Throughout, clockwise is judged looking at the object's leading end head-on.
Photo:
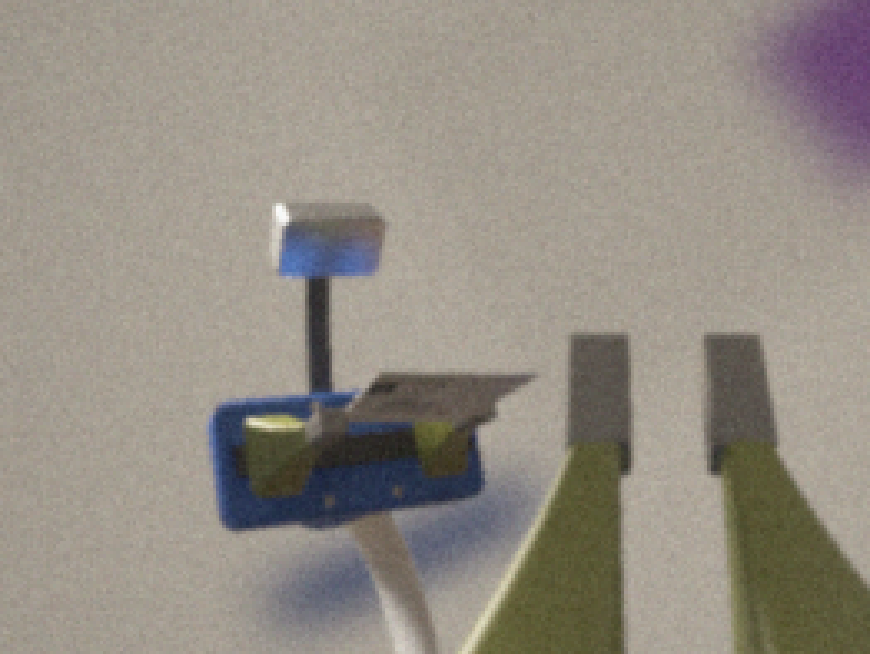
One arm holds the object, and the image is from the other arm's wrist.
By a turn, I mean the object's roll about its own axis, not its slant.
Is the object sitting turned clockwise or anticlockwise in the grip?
clockwise
